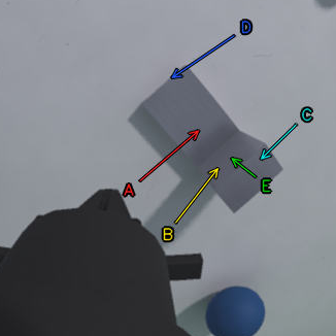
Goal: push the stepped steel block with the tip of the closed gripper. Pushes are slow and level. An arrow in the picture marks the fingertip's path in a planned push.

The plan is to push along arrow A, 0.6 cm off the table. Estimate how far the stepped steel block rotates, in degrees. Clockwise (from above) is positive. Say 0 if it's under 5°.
29
